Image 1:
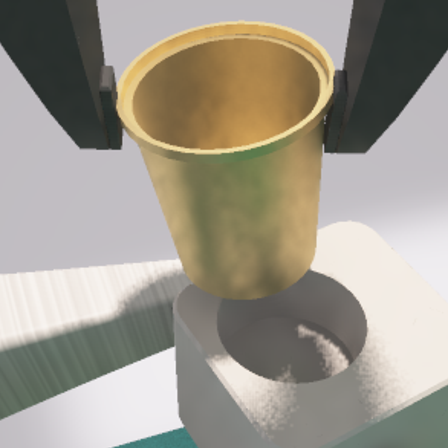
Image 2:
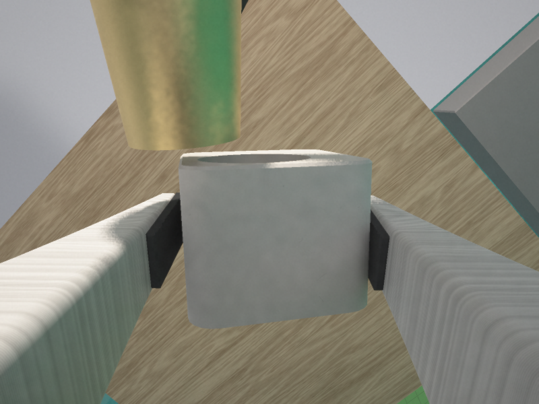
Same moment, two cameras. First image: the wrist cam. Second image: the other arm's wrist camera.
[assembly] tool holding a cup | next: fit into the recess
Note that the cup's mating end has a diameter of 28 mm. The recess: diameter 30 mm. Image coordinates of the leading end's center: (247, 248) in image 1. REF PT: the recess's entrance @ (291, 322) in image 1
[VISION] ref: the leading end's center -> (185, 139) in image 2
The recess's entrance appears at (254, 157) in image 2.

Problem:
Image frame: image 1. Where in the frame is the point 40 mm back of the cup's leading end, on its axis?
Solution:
(224, 83)
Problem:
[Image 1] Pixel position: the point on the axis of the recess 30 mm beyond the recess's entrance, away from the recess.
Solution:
(304, 210)
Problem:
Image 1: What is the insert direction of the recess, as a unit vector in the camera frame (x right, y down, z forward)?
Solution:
[-0.02, 0.65, 0.76]
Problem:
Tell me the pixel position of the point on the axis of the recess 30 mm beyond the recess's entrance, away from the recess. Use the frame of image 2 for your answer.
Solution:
(251, 38)
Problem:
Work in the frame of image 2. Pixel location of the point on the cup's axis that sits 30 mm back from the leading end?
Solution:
(169, 10)
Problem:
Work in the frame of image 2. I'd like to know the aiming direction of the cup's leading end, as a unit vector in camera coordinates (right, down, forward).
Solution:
[0.05, 0.95, 0.32]
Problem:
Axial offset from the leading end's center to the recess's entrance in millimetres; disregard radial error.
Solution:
5.2 mm
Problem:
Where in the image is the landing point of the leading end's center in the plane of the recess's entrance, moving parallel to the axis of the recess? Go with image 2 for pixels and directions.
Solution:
(187, 160)
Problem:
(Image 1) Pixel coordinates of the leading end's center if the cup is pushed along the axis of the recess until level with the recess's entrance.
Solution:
(247, 265)
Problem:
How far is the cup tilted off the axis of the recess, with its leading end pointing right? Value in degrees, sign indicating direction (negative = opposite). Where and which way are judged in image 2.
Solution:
3
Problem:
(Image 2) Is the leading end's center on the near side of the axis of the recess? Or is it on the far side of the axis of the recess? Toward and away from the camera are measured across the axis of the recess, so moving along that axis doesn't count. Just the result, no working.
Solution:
Near side
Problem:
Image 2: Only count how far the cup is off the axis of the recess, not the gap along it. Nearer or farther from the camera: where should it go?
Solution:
farther
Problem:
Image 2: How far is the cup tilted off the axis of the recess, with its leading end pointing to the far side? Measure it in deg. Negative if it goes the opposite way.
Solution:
7
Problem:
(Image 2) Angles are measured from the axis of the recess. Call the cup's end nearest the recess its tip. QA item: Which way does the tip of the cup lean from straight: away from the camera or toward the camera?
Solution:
The tip leans 7° away from the camera.
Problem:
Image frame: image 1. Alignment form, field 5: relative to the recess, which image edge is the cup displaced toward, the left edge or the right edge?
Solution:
Left edge
